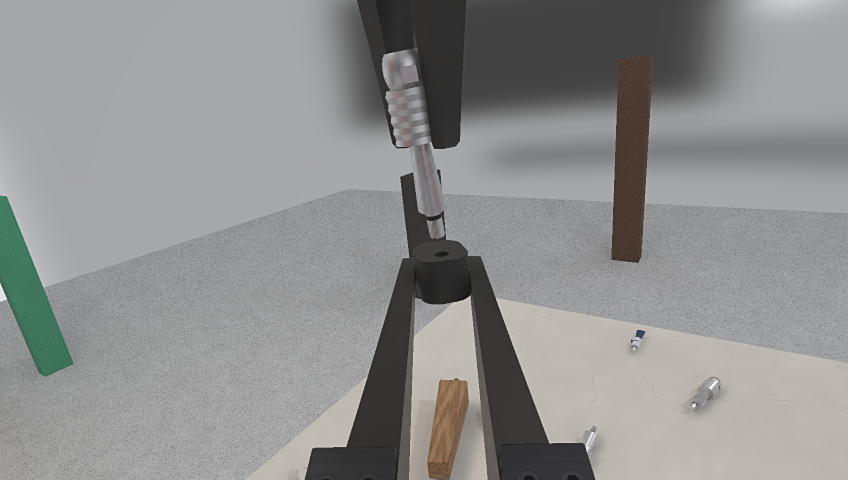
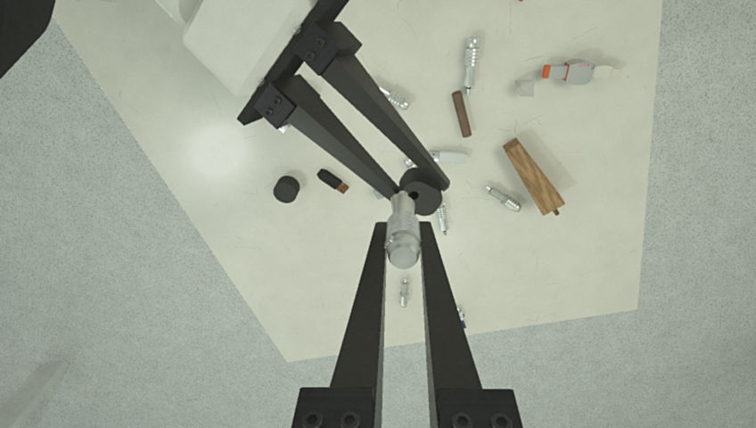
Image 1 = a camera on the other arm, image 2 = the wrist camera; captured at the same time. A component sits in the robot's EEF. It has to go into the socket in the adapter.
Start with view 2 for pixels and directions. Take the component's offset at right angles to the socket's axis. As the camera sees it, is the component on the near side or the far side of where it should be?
the near side
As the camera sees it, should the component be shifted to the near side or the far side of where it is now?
the far side
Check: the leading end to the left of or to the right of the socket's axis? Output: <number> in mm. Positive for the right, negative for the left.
-5.6
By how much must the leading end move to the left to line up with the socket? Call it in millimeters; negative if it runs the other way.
-5.6
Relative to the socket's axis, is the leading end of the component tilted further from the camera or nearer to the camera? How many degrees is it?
further, 7°
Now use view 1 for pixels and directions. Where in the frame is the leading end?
(437, 235)
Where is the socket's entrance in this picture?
(441, 254)
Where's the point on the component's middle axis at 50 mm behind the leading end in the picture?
(406, 76)
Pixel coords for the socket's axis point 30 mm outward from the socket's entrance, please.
(433, 169)
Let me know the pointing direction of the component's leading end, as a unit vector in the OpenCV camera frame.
[0.19, 0.91, 0.37]
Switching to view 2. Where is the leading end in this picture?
(402, 194)
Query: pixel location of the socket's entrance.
(413, 195)
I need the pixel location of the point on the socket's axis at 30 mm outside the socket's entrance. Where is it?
(415, 229)
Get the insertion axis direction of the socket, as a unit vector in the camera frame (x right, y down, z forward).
[0.03, -0.56, 0.83]
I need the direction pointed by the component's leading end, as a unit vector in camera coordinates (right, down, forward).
[0.04, -0.45, 0.89]
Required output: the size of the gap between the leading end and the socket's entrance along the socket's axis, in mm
9.6 mm
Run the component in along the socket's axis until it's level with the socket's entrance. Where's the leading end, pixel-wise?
(402, 185)
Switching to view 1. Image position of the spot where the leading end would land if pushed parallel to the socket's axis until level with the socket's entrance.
(440, 263)
